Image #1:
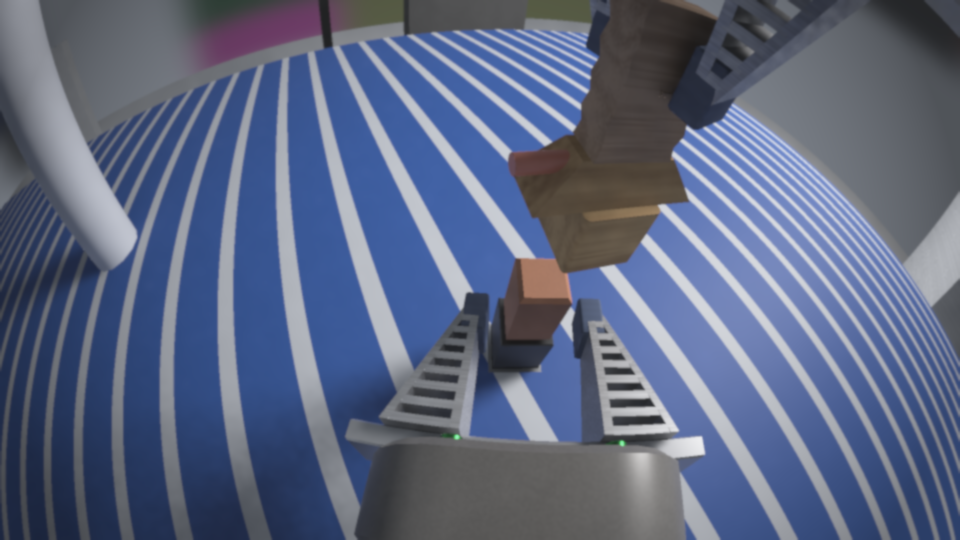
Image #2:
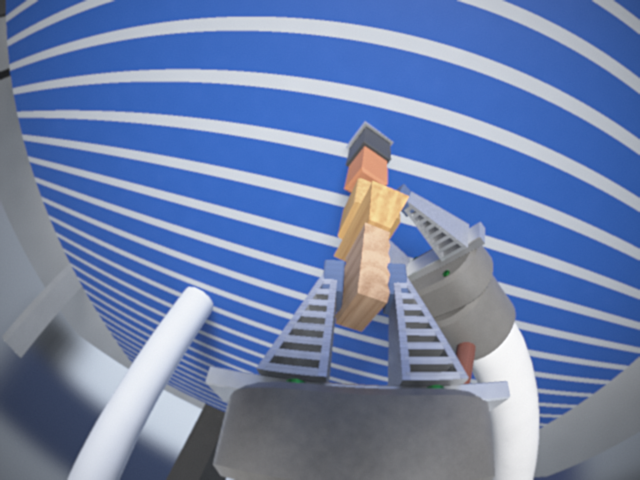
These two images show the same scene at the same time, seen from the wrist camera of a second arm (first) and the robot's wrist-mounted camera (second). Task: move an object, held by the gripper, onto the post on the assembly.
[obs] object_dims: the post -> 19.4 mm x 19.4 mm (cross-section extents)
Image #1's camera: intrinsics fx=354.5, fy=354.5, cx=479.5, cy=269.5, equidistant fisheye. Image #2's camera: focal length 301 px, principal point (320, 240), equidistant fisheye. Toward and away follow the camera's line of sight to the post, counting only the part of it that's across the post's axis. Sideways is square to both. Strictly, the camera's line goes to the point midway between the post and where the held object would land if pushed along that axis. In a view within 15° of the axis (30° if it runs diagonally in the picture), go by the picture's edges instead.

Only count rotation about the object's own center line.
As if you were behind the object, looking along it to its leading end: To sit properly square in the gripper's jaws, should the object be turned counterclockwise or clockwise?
counterclockwise
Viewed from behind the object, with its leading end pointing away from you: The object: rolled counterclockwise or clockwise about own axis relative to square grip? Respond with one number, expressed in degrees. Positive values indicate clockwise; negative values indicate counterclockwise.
20
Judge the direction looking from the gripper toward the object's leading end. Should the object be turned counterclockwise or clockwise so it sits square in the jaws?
counterclockwise
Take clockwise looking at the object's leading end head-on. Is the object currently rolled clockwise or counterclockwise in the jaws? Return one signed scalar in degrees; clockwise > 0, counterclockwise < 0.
-20
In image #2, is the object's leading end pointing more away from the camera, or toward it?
away
